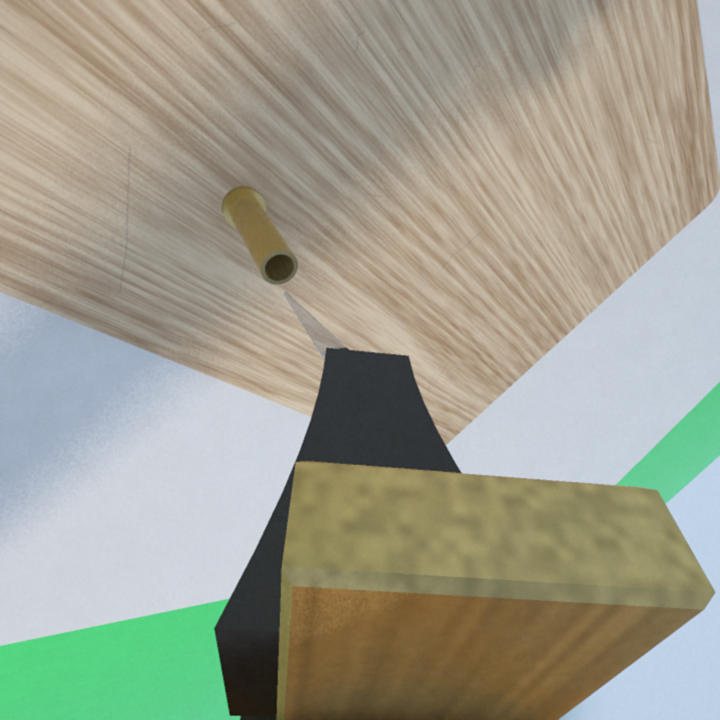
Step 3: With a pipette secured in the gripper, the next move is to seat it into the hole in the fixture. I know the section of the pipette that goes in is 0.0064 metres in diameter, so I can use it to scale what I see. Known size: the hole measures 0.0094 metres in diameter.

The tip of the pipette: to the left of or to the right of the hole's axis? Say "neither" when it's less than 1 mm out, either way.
Left

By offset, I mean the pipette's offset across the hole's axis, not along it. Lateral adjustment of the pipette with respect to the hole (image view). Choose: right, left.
Right

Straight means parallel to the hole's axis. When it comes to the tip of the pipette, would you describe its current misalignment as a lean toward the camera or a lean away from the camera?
Away

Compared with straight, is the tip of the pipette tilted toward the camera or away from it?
The tip is tilted 11° away from the camera.

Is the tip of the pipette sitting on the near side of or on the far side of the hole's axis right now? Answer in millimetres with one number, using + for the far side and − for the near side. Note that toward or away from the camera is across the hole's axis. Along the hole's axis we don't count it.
3.2

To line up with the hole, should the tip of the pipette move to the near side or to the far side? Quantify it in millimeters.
3.2 mm to the near side
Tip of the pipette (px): (285, 293)
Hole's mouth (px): (279, 267)
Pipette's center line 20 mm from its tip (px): (306, 319)
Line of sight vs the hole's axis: 34°
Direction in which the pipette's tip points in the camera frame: [-0.41, -0.45, 0.79]
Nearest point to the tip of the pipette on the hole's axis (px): (288, 282)
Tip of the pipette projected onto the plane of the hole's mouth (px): (277, 278)
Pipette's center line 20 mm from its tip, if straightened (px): (307, 331)
